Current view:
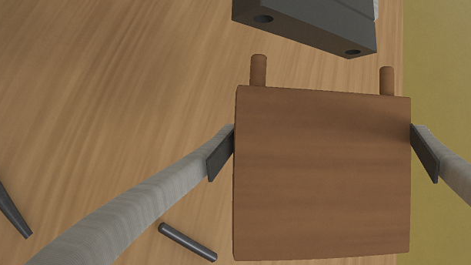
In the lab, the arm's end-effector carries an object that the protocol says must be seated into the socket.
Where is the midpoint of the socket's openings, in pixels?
(313, 37)
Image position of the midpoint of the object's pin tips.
(325, 61)
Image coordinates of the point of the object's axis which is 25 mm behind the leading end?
(324, 132)
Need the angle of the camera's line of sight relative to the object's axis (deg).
75
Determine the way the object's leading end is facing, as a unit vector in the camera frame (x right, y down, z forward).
[0.01, -0.99, 0.11]
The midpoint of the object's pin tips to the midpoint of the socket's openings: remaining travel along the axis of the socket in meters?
0.0073 m
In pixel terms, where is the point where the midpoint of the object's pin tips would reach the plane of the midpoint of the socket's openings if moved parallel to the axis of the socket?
(325, 41)
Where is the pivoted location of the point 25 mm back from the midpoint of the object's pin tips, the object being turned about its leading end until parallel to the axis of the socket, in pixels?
(328, 132)
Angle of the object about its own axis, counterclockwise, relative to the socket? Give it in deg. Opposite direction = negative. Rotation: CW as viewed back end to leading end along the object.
+35
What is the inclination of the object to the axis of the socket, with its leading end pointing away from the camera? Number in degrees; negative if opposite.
-1
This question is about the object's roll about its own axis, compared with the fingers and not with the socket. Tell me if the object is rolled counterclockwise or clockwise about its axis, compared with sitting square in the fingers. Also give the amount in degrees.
17° clockwise
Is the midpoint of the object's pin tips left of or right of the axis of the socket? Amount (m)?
0.0039 m right
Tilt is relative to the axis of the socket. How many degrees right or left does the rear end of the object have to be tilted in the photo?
3° right.
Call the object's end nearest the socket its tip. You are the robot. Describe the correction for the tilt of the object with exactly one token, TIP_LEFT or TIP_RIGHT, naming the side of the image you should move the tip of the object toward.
TIP_LEFT
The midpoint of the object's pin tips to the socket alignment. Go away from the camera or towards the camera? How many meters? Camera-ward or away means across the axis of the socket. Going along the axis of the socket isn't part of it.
0.0050 m towards
